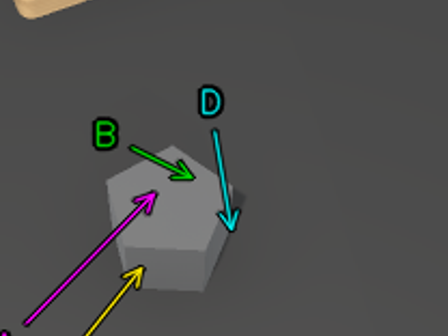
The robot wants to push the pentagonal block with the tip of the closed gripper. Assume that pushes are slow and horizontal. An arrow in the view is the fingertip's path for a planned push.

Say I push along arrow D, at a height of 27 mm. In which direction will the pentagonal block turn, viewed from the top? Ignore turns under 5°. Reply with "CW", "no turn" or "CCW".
CW
